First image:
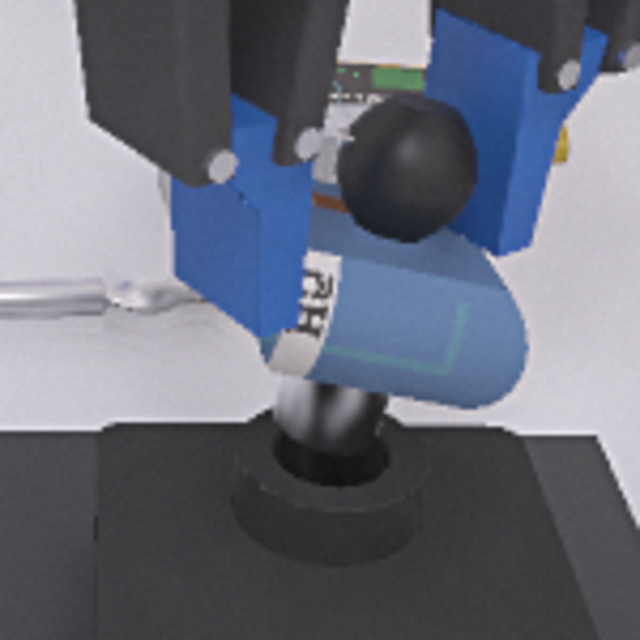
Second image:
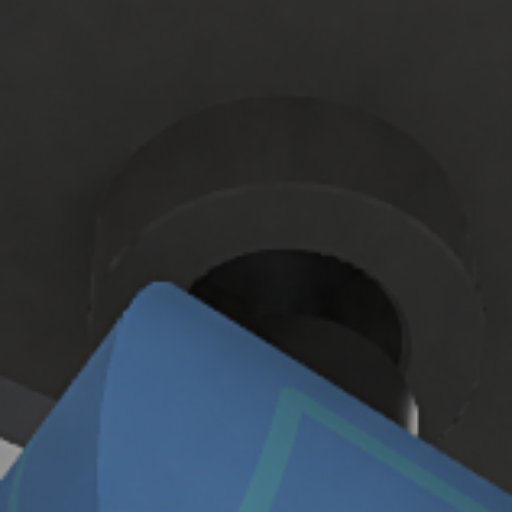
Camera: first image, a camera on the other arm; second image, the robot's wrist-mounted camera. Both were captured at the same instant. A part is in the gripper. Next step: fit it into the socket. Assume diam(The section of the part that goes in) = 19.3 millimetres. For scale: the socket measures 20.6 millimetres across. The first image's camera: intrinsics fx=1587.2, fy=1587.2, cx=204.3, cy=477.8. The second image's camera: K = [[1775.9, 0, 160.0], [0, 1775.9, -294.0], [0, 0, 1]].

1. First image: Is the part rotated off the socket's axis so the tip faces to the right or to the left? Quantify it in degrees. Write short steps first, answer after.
Tip at (322, 430)
50 mm back along its center line: (407, 166)
If it were straight, that would be at (352, 174)
The difference has a component of 54.0 px to the right
At about 6.16 px/mm, that's 54.0 / 6.16 = 8.8 mm
Its rear end leans asin(8.8 / 50) = 10° that way, so its tip points to the left
=> Left, 10 degrees
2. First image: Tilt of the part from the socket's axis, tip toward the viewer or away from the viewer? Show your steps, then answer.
If it were straight, the part would be seen about 56° from end-on
It's seen about 66° from end-on
Its rear end leans 66 - 56 = 10° away from the viewer, so its tip points toward the viewer
=> Toward
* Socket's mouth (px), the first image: (332, 451)
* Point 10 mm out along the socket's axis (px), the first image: (337, 405)
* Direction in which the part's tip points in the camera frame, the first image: [-0.25, 0.86, 0.45]
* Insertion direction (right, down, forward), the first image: [-0.05, 0.81, 0.59]
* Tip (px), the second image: (307, 397)
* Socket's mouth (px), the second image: (285, 348)
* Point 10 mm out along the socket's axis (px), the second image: (289, 435)
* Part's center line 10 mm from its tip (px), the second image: (283, 488)
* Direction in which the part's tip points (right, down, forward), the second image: [0.27, -0.39, 0.88]
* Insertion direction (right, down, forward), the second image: [0.03, -0.39, 0.92]
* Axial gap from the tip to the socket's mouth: 4.5 mm
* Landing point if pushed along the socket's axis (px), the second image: (305, 359)
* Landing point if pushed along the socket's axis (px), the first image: (320, 450)
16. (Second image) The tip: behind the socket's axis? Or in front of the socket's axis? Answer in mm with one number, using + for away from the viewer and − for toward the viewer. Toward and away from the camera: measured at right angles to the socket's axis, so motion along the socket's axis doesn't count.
1.3
